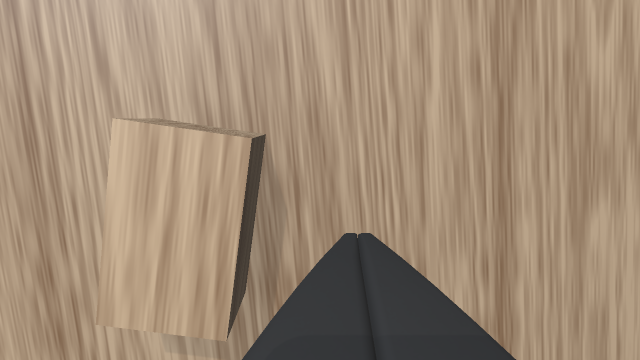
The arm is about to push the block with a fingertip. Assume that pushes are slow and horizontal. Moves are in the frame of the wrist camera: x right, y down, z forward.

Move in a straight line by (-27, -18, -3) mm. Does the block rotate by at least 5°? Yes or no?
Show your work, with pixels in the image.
The push goes from (356, 244) to (232, 162).
In the image, it goes mostly left.
The center of mass is at (189, 219).
The push's line passes above the center of mass.
Pushing left, above the center of mass, turns it counterclockwise.
Answer: Yes

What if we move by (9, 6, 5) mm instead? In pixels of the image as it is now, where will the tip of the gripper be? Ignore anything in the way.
(391, 267)
